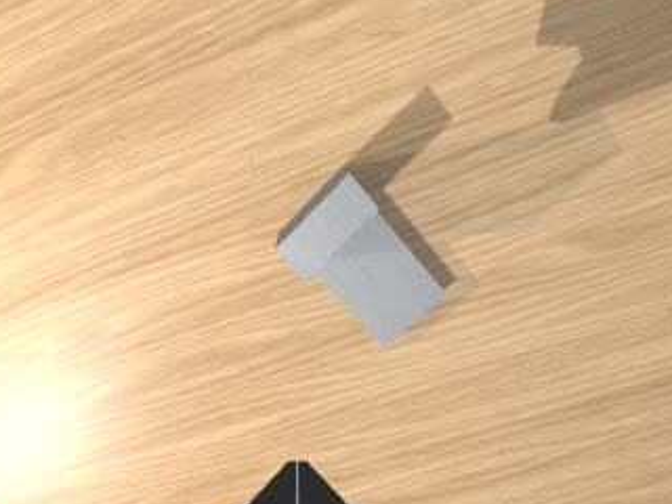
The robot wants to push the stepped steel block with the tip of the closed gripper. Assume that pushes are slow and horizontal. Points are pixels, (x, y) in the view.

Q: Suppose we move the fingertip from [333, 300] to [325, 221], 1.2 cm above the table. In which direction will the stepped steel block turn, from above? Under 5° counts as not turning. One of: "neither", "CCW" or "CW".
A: CW
